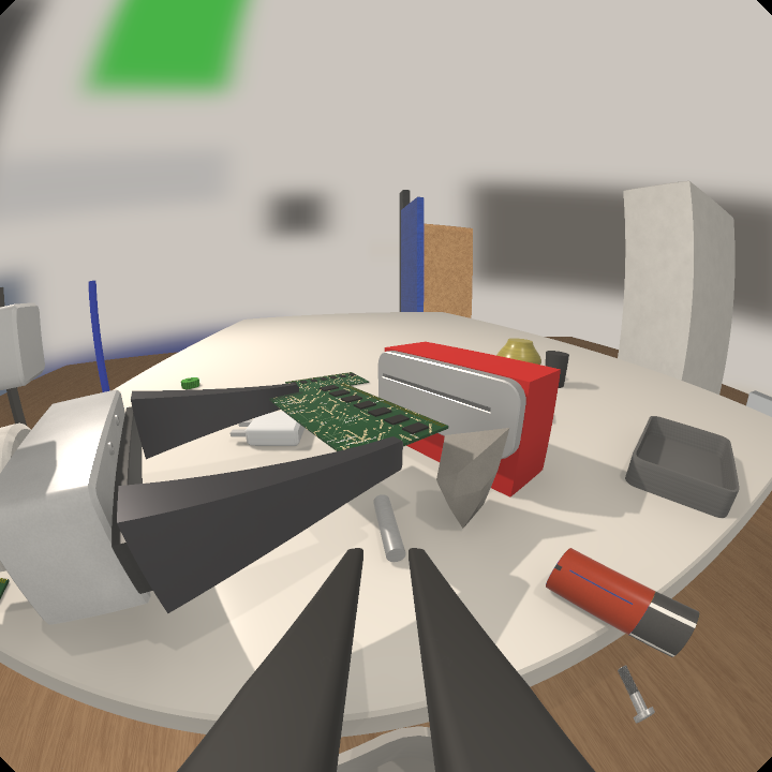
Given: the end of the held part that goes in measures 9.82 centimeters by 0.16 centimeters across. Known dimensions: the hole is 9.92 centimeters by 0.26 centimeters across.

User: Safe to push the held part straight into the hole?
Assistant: Yes. It's lined up and straight, so push it straight in.

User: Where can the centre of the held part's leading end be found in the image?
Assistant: [386, 401]

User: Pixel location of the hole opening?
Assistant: [428, 390]

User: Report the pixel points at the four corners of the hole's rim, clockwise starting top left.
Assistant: [383, 373], [488, 407], [487, 411], [383, 377]

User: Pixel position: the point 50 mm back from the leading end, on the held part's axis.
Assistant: [312, 421]

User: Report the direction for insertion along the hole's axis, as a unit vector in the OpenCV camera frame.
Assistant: [0.78, -0.19, 0.60]

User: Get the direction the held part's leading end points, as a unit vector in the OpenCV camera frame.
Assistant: [0.78, -0.18, 0.60]

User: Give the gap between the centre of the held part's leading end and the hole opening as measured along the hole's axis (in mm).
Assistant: 35.8 mm

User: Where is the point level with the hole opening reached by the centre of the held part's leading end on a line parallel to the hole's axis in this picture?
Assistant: [428, 390]
